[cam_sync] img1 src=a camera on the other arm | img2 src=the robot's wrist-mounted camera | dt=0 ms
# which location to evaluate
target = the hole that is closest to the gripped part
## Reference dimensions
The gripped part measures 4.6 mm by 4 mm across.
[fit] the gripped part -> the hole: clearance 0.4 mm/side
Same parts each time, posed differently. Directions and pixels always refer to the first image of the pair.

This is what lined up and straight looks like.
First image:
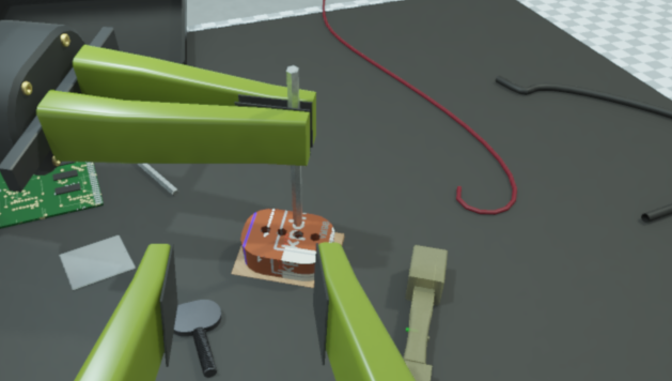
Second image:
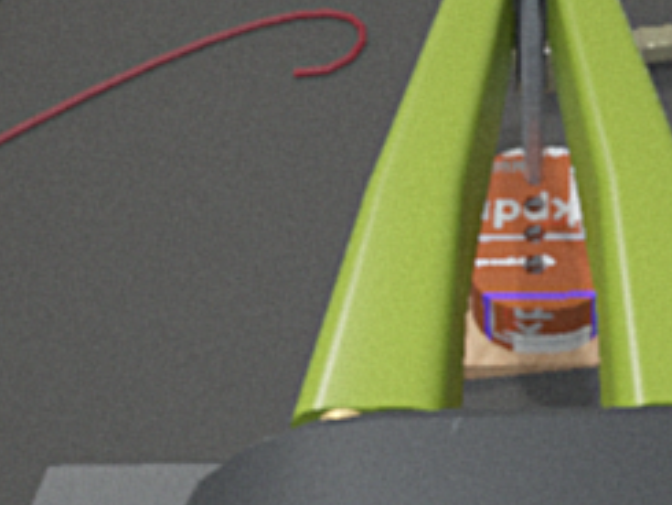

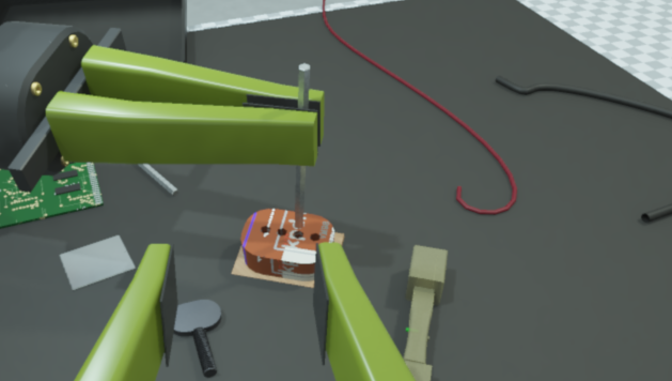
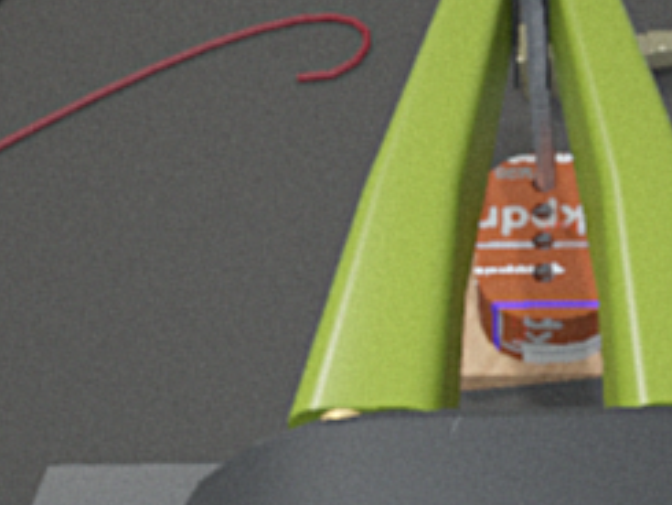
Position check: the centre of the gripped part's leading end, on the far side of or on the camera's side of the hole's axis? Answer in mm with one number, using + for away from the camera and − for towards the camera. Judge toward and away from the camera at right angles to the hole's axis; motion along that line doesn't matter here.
-1.2

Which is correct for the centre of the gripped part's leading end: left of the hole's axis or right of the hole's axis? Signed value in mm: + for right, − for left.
+0.4

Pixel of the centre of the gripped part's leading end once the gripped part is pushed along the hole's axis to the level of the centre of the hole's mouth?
(299, 236)

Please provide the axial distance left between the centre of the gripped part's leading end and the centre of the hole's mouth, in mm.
7.6 mm
